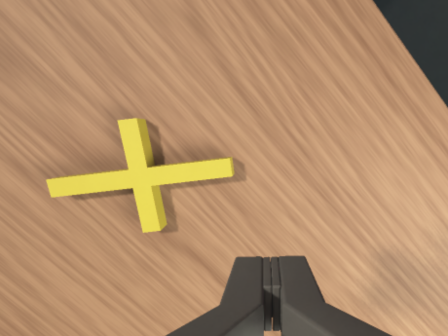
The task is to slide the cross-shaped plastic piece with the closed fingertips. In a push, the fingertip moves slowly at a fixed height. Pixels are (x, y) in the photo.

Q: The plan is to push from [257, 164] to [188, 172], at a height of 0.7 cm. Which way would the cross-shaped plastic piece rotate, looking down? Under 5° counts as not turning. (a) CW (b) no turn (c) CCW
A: b
